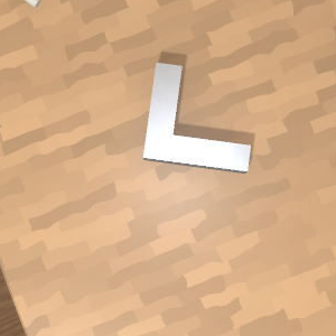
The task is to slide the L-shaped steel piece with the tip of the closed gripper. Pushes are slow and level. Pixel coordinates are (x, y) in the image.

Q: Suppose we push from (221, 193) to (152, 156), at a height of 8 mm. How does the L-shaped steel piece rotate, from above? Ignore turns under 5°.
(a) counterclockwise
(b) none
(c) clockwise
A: c

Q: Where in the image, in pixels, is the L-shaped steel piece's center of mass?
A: (183, 131)

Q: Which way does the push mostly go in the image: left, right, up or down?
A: left
